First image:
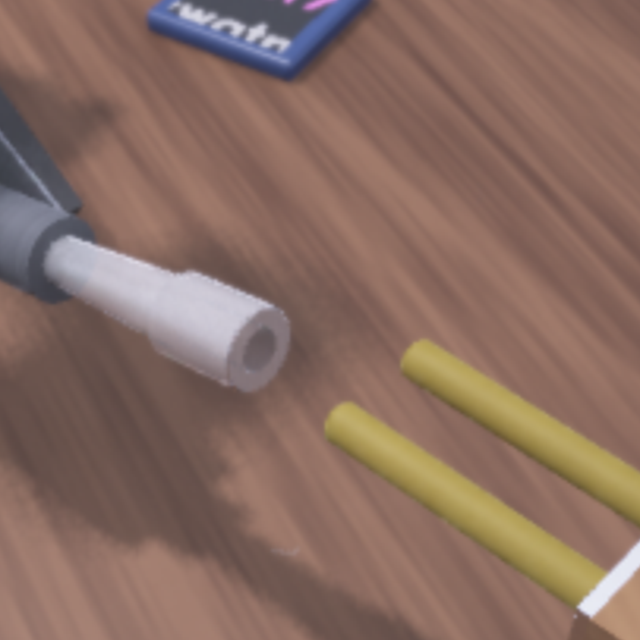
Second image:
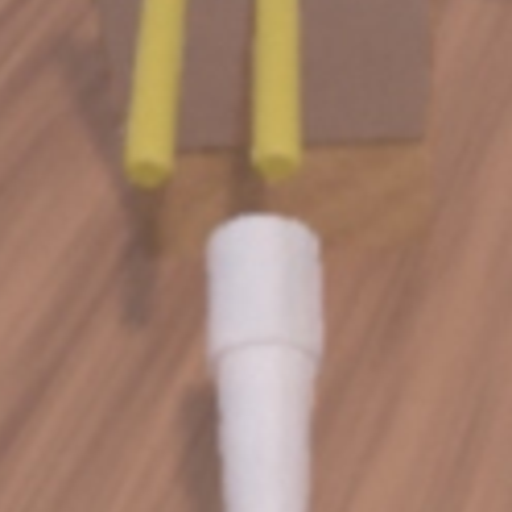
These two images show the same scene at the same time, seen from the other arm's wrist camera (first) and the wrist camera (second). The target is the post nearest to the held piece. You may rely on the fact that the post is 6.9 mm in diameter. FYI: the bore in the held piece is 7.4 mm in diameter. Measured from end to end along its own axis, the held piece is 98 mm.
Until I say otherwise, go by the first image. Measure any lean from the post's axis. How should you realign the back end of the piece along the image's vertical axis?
Tilt it up

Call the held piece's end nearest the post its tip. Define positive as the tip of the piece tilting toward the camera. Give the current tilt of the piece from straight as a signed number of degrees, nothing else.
10

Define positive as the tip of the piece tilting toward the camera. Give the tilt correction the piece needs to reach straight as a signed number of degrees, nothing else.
-10

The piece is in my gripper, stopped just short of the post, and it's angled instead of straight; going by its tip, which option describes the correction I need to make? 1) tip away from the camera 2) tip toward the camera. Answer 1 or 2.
1

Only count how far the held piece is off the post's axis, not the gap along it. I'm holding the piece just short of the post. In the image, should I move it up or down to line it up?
down

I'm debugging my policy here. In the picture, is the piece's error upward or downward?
Upward

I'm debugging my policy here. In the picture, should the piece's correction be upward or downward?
Downward
